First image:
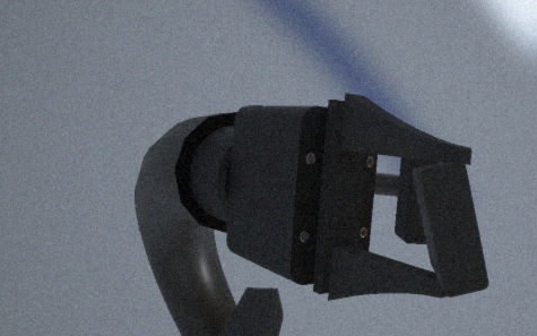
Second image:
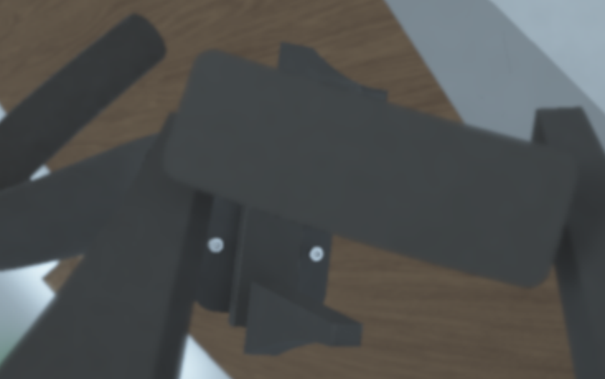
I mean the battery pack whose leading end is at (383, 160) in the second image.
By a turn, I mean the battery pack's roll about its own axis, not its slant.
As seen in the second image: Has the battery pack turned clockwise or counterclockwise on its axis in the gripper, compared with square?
clockwise
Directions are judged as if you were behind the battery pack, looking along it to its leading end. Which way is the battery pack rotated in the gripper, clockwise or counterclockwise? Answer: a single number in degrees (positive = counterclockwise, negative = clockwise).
-17
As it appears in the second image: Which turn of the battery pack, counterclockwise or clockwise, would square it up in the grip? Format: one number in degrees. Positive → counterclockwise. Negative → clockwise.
17
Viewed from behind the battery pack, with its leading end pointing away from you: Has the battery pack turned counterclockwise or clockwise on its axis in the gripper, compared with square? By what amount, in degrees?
17° clockwise
